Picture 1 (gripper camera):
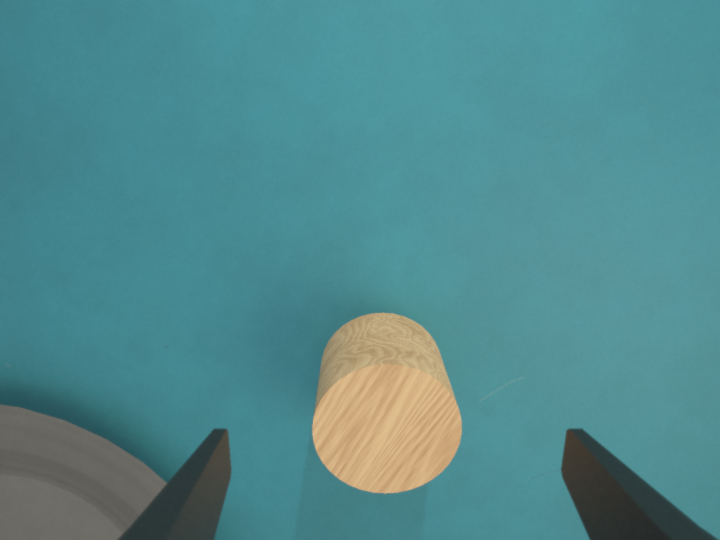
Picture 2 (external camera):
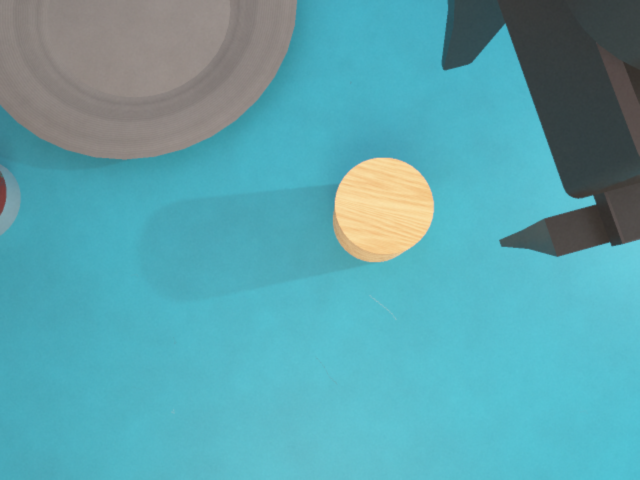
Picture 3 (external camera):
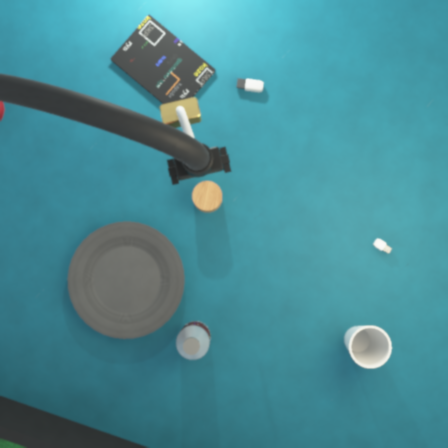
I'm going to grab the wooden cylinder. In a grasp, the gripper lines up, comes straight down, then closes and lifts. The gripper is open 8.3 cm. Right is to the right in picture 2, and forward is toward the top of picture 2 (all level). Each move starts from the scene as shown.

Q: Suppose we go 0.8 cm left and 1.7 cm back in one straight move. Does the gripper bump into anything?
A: No

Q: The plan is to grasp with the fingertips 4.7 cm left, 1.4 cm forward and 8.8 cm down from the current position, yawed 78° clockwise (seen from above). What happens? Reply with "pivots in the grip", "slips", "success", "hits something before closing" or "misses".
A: slips

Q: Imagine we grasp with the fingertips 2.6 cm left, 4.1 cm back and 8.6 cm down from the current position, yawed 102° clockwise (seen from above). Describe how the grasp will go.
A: It slips out as the fingers close.

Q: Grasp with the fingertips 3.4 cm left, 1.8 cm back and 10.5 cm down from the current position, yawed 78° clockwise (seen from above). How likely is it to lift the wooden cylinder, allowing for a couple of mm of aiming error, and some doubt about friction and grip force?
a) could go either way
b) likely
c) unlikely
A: b

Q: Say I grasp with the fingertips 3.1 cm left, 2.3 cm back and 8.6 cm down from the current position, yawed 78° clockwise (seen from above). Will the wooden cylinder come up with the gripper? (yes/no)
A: yes

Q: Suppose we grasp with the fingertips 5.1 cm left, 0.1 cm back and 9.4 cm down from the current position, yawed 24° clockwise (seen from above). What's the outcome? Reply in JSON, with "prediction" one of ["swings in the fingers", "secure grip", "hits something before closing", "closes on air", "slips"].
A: {"prediction": "secure grip"}

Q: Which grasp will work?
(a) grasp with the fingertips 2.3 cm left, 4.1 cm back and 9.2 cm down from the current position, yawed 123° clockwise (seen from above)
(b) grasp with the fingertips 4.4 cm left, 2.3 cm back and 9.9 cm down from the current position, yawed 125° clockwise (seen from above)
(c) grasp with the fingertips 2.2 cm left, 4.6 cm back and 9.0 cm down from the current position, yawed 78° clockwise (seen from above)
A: (b)

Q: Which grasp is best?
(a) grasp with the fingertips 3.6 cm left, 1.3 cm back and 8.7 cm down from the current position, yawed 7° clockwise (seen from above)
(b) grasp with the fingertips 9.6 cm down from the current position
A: (a)
